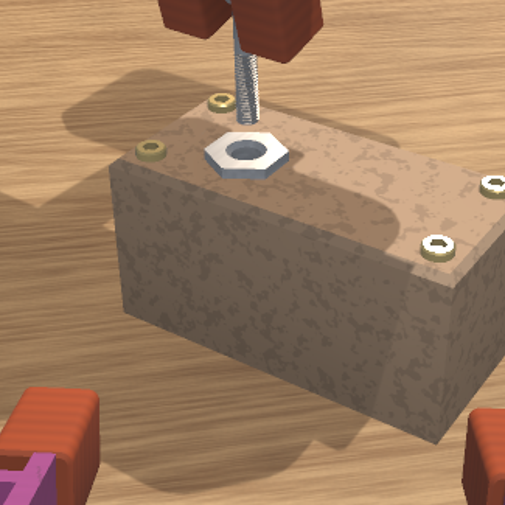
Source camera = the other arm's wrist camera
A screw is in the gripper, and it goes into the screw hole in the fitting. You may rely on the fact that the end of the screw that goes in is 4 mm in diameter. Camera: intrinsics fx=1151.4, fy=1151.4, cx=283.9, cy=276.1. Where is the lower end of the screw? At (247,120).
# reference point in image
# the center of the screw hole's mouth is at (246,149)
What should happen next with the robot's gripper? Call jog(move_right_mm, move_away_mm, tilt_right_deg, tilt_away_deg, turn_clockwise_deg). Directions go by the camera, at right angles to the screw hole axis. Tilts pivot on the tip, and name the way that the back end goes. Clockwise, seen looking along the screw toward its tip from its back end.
jog(-0.4, 0.2, 0, 0, 0)

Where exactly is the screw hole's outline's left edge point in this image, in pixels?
(230,150)

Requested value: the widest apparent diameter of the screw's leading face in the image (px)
23

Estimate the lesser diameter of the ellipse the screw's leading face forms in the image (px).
11

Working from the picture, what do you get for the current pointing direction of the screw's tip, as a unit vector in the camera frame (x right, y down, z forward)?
[0.01, 0.81, 0.58]

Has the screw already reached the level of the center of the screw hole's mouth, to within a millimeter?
No

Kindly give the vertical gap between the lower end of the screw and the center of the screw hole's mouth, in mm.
5.9

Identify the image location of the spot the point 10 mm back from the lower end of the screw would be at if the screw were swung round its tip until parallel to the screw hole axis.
(246,67)

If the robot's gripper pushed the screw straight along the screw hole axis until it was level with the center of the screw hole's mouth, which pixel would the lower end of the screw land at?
(248,150)
